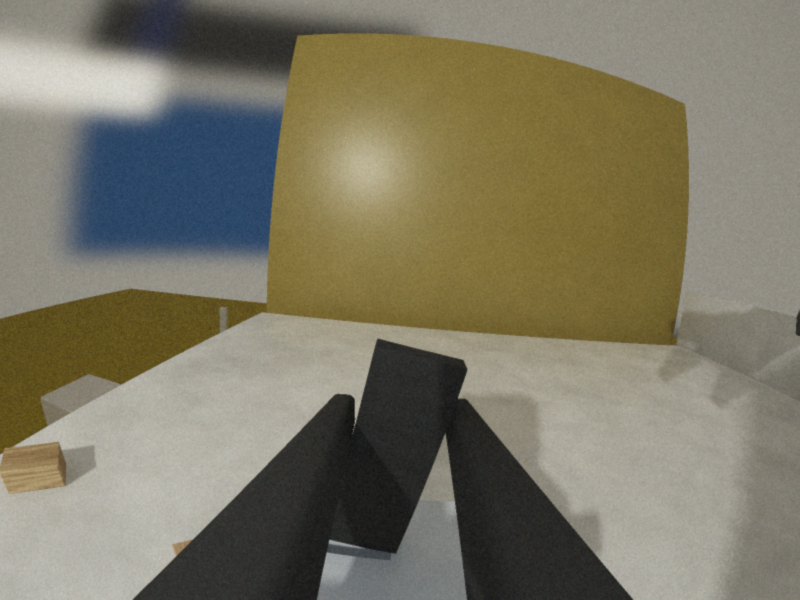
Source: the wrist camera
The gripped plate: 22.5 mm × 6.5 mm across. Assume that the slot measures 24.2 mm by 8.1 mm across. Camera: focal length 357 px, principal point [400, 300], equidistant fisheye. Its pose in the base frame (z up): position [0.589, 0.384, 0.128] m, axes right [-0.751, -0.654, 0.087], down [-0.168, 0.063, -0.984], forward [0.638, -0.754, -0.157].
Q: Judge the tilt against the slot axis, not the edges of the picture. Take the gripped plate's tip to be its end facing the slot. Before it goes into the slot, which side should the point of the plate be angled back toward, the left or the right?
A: It should be angled back toward the right.
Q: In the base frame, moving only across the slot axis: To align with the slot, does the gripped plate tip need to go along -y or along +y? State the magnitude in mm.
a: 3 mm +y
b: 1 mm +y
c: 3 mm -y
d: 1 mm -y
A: a
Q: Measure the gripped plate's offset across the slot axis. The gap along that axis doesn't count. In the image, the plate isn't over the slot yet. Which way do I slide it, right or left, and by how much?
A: Left, 3 mm
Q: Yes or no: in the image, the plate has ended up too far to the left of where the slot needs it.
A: No
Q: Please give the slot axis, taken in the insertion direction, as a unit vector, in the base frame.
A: [0.00, 0.00, -1.00]
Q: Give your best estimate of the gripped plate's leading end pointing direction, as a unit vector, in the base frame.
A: [0.15, 0.09, -0.99]
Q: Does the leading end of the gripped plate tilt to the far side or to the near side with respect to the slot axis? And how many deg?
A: far side, 2°
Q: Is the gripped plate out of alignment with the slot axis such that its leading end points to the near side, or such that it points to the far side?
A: far side
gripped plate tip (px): [362, 540]
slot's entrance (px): [354, 547]
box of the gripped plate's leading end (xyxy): [326, 525, 396, 554]
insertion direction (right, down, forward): [-0.09, 0.98, 0.16]
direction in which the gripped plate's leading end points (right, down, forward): [-0.25, 0.95, 0.18]
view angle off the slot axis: 41°
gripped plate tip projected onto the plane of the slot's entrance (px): [362, 544]
